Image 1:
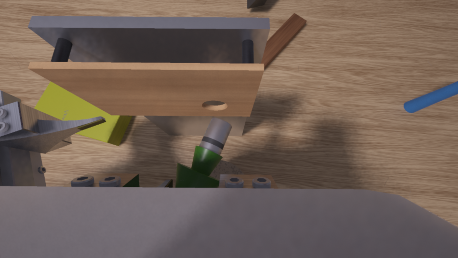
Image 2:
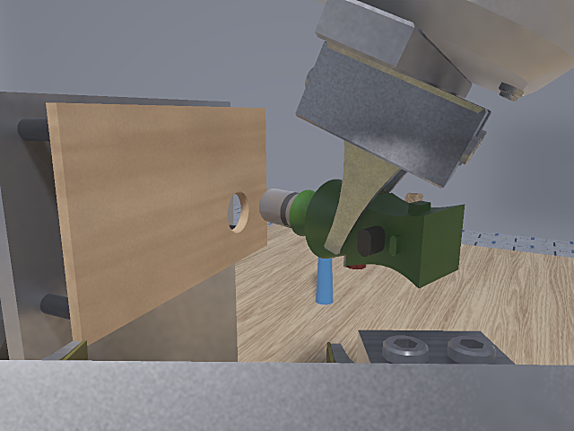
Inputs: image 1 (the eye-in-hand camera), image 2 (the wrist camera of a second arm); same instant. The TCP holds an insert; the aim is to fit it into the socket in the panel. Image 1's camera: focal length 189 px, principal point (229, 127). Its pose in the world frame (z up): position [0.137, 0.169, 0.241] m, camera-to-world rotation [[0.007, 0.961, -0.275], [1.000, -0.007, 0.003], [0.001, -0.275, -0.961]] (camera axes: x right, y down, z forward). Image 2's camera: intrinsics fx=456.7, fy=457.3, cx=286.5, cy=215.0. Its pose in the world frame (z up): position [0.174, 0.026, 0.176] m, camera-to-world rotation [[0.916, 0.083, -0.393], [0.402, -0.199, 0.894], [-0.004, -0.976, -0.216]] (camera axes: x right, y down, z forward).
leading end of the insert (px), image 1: (222, 122)
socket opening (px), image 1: (214, 105)
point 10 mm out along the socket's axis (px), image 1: (214, 122)
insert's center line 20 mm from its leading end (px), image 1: (206, 157)
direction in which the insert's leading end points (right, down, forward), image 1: [0.38, -0.89, 0.24]
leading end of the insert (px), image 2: (271, 205)
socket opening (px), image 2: (238, 212)
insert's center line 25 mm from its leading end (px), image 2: (325, 217)
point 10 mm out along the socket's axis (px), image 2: (264, 214)
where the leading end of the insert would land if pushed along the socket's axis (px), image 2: (244, 202)
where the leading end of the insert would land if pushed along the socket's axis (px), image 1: (222, 104)
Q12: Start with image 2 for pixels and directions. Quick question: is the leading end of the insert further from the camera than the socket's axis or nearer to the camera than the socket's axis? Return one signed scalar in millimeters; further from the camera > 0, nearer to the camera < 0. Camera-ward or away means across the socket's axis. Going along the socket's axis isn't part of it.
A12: +4
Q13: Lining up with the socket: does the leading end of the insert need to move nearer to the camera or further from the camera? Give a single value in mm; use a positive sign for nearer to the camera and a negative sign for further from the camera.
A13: +4
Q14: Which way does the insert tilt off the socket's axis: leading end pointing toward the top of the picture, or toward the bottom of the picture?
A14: up
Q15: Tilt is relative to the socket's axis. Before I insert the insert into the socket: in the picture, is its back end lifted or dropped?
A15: Dropped
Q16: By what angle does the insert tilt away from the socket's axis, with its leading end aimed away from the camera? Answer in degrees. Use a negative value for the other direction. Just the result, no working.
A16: +21.2
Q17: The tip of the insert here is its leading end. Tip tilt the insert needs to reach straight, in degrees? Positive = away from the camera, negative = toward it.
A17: -21.2°
